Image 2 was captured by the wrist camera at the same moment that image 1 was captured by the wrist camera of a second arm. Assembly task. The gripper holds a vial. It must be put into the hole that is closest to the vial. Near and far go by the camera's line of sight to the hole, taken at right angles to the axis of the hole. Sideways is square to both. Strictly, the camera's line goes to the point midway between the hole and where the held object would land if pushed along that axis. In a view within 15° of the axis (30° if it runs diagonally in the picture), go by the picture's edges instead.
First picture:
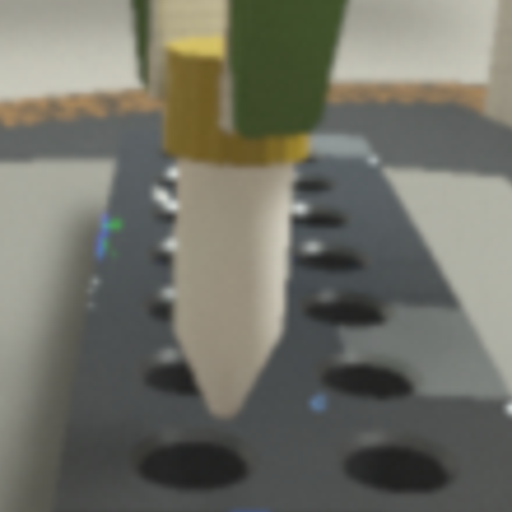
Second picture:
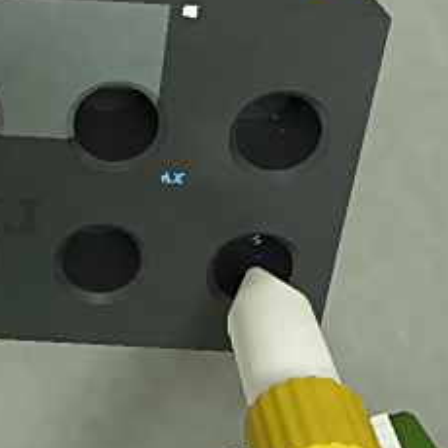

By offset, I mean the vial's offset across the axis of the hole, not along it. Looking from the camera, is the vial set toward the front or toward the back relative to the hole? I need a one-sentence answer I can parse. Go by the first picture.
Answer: It is set toward the back.
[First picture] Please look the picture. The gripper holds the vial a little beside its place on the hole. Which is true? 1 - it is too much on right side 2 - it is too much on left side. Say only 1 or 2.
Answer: 1
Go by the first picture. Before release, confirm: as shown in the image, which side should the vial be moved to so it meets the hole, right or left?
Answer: Left
